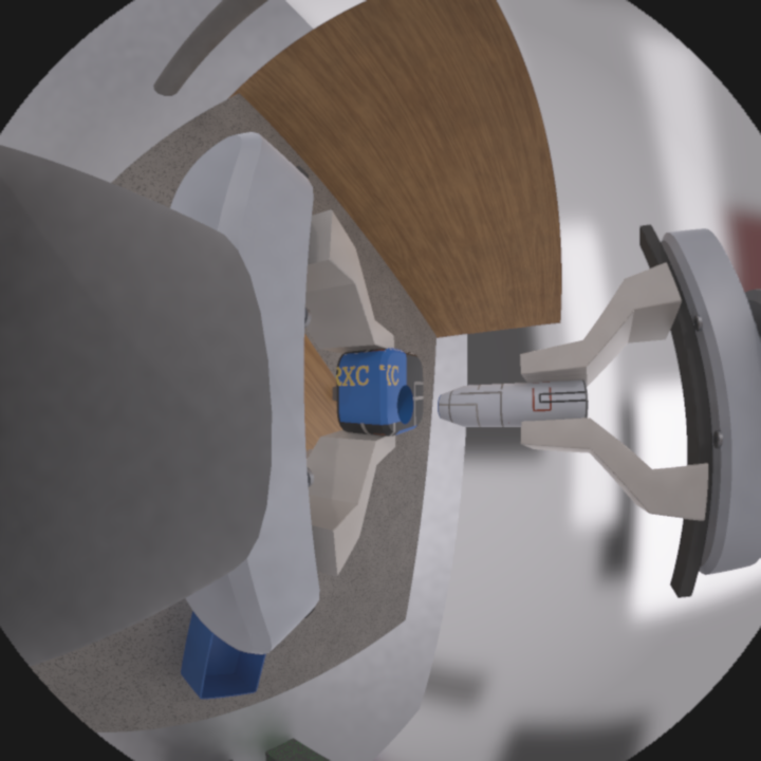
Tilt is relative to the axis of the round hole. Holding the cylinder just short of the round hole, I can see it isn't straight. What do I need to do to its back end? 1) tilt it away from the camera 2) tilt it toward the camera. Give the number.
1
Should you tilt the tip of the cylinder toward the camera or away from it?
toward
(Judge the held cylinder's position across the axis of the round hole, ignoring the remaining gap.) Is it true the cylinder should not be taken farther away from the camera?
Yes
